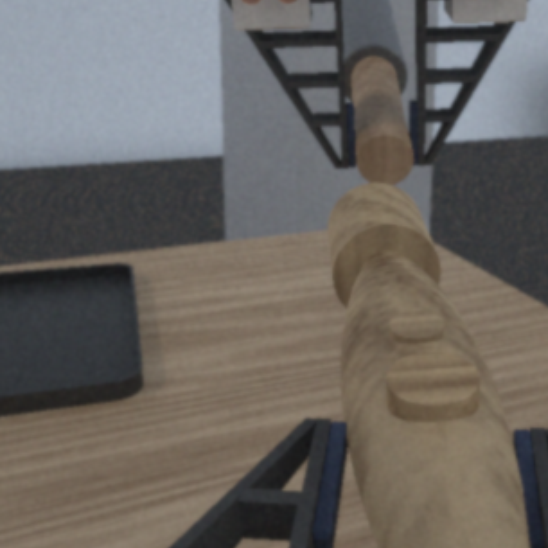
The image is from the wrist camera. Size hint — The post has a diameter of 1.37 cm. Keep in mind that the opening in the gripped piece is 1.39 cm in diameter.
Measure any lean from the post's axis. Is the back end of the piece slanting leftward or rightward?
It slants rightward.

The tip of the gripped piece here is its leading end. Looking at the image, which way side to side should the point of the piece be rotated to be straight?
Right

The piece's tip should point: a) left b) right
b

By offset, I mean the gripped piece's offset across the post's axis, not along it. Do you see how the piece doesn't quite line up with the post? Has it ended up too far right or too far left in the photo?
It's ended up too far left.

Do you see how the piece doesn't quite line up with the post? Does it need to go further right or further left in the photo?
It needs to go further right.

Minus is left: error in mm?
-4.0 mm

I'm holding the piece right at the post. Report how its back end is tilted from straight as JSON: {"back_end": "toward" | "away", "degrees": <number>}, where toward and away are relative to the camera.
{"back_end": "toward", "degrees": 10}

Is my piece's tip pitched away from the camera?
Yes.
